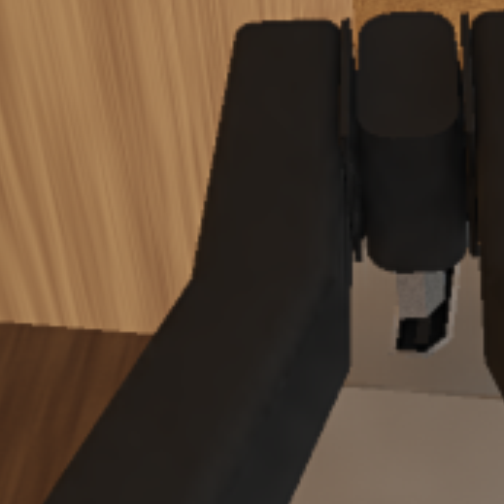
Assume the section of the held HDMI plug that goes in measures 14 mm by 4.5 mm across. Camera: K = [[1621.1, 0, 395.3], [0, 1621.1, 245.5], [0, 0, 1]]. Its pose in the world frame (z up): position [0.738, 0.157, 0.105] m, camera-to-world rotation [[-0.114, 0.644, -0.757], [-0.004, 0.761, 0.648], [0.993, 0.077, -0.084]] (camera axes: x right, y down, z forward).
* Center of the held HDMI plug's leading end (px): x=421, y=264
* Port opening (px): x=426, y=298
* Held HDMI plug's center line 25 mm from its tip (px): x=408, y=89
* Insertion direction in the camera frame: [0.01, 0.65, 0.76]
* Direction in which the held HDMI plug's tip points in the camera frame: [0.06, 0.64, 0.77]
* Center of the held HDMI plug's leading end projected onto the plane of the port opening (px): x=421, y=329
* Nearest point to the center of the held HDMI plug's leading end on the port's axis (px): x=426, y=233
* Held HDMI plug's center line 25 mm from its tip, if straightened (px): x=420, y=86

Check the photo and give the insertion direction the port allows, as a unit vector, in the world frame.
[-0.16, 0.99, 0.00]

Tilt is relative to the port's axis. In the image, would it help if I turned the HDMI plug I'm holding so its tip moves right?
No

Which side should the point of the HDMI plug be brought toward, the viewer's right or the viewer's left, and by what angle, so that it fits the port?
The viewer's left, 2.6°

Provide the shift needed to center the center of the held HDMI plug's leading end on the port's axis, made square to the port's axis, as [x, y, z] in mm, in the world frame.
[-4.2, -0.7, 0.1]

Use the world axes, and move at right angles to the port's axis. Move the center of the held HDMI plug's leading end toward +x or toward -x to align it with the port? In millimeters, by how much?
-x, 4.2 mm

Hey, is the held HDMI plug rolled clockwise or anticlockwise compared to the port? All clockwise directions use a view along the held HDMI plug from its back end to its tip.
Anticlockwise

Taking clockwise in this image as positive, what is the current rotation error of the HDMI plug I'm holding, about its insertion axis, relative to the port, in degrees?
-6.8°

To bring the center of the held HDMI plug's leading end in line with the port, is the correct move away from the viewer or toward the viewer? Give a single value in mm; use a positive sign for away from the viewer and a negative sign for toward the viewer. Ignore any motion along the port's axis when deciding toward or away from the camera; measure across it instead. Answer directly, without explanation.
4.2
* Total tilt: 2.7°
